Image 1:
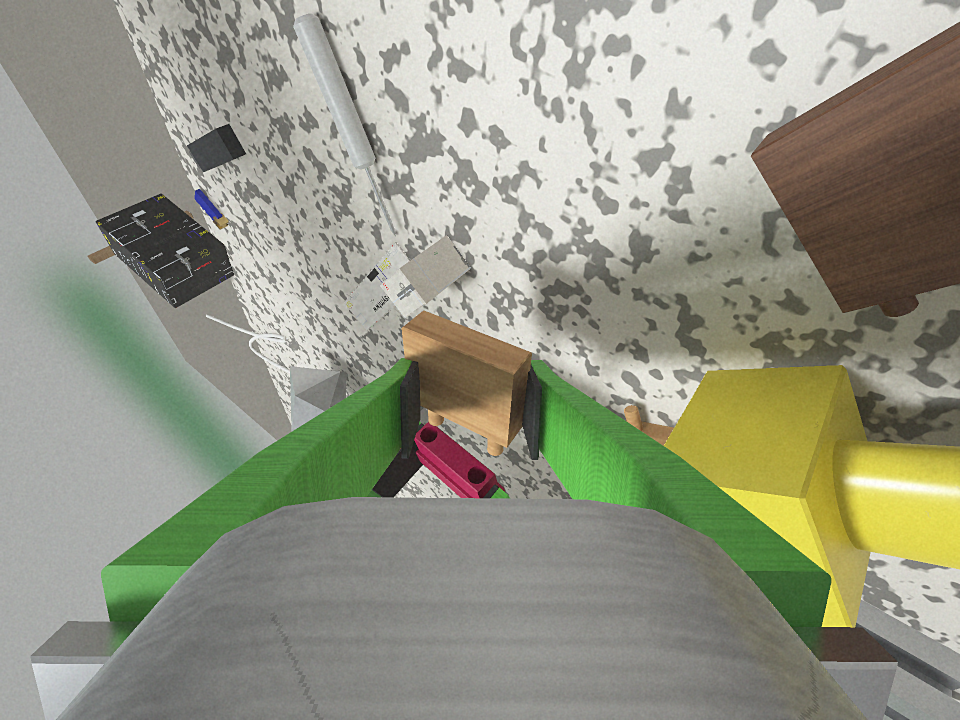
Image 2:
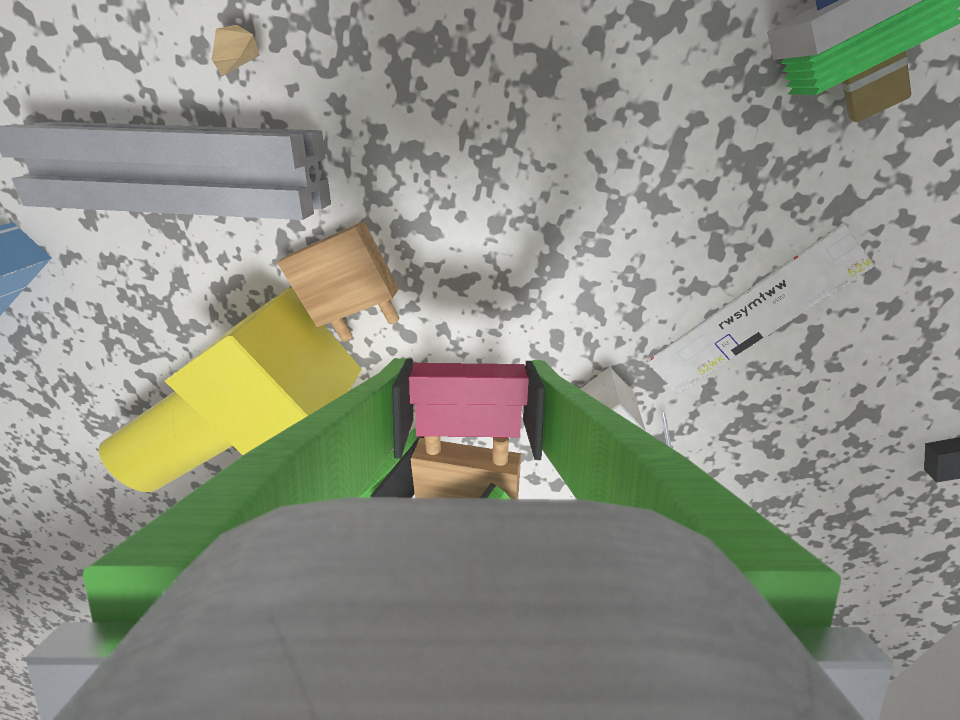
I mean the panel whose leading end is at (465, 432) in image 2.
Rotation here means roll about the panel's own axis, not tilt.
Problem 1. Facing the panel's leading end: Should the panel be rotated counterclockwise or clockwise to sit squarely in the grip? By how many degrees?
31.8° clockwise
